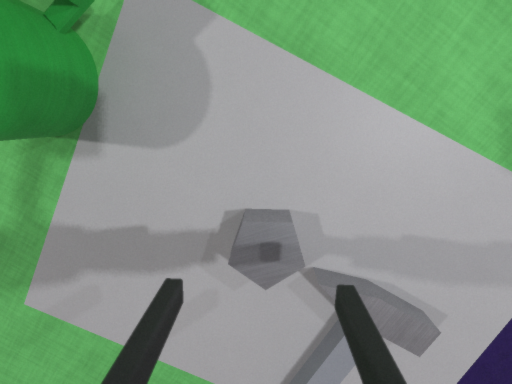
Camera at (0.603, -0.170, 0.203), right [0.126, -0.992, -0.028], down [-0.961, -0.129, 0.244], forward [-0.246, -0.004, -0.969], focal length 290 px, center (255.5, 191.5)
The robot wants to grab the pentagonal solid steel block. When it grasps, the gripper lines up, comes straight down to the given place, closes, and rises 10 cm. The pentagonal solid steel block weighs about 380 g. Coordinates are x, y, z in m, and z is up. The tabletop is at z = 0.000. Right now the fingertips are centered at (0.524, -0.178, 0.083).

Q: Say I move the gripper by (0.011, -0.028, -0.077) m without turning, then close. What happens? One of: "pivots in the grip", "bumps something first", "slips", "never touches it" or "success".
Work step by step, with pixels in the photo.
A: Open fingertips: (252, 220) and (351, 223)
Their height above the table: 0.006 m
Way in: a finger hits the pentagonal solid steel block at (242, 223).
Answer: bumps something first

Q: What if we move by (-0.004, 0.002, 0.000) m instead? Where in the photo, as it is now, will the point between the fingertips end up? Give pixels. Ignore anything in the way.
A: (253, 298)

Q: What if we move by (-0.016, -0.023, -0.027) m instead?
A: (296, 295)

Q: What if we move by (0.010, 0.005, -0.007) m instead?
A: (252, 265)
